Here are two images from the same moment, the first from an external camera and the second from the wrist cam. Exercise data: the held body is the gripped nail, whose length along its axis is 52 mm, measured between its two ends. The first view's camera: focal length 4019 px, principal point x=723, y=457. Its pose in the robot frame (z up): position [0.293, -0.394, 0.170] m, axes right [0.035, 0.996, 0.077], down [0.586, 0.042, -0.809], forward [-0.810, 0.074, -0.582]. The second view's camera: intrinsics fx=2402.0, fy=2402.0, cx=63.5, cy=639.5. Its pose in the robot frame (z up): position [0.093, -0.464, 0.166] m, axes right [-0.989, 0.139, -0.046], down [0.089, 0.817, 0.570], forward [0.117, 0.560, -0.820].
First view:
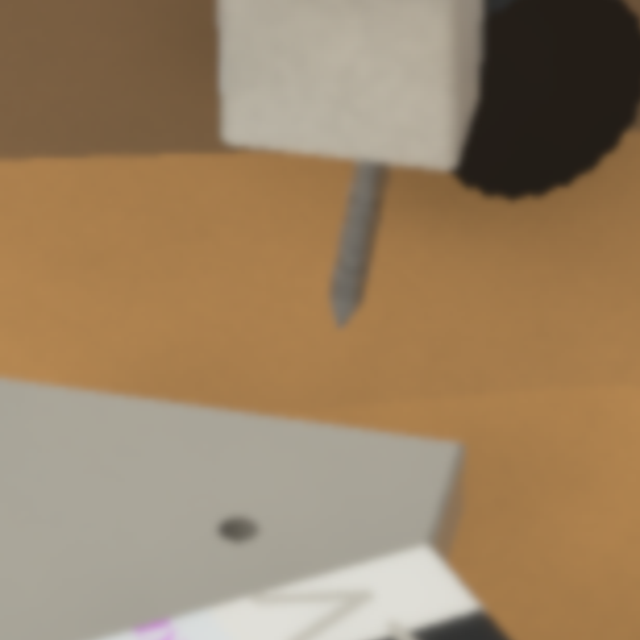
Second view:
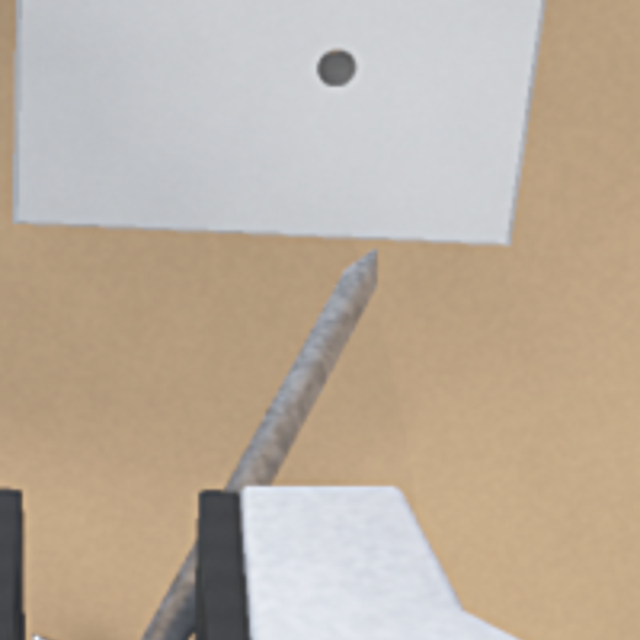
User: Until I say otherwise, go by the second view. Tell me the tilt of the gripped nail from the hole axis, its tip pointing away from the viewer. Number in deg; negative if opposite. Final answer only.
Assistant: -6
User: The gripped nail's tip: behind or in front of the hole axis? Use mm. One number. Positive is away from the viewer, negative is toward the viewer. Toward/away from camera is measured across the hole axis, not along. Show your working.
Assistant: The second view: tip at x=375, y=251, hole at x=336, y=68
The first view: tip at x=340, y=326, hole at x=238, y=529
Let g be the gap along the axis, d the offset away from the second view's camera, and s the offset to the right in the second view
s ≈ 0.9 mm
In the second view it looks 11.0 mm out along the axis: 0.37 g + 0.93 d - 0.01 s = 11.0
In the first view it looks 12.4 mm out along the axis: 0.8 g + 0.6 s = 12.4
Solving: g = 14.8 mm, d = 5.9 mm
Answer: 5.9
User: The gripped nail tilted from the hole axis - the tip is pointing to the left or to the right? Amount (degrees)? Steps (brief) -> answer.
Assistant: Tip at x=375, y=251
30 mm back along its center line: x=207, y=562
If it were straight, that would be at x=411, y=511
The difference has a component of 212.0 px to the left
At about 19.57 px/mm, that's 212.0 / 19.57 = 10.8 mm
Its back end leans asin(10.8 / 30) = 21° that way, so its tip points to the right
Answer: 21° right
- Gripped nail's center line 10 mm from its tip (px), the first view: x=359, y=230
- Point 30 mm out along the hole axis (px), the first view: x=242, y=117
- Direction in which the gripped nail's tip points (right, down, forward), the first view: [-0.19, 0.54, 0.82]
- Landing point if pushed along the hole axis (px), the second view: x=361, y=152
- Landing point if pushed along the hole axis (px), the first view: x=334, y=521
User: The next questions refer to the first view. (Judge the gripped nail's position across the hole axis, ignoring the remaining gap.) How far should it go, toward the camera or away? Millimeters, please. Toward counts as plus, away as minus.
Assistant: +0.9 mm
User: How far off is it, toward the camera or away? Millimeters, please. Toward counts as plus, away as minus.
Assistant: -0.9 mm
